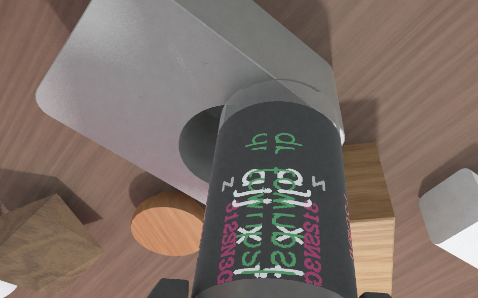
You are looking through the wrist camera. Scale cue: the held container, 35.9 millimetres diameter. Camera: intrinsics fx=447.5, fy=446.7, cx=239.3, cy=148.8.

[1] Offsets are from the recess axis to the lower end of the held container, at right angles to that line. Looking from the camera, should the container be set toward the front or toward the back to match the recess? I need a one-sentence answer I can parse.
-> It should be set toward the back.
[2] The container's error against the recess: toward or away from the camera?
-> Toward
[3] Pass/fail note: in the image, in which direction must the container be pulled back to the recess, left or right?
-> Left
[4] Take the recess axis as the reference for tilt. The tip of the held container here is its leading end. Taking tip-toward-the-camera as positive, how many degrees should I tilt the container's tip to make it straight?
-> -6 degrees
